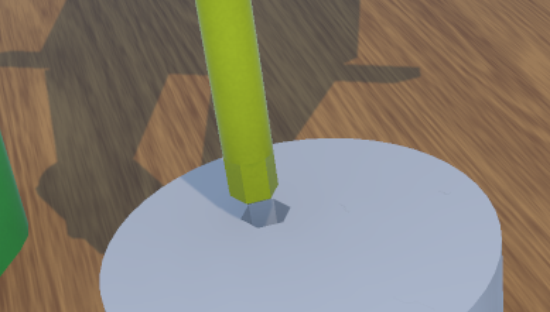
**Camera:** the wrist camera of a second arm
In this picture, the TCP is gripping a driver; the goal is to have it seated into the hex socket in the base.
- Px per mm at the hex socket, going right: 5.0
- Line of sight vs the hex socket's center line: 56 degrees

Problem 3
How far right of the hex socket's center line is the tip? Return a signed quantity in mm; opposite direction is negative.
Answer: -2
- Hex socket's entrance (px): (265, 213)
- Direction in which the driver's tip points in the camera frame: [0.04, 0.85, 0.52]
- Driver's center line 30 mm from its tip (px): (233, 61)
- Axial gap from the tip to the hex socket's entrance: 5 mm

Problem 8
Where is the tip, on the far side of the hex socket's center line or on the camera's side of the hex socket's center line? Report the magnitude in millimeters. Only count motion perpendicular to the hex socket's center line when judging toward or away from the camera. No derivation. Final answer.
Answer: Far side, 1 mm
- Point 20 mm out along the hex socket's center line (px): (252, 129)

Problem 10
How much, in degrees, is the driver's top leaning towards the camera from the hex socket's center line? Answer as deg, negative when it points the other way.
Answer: 0
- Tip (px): (254, 192)
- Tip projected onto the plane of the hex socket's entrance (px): (257, 212)
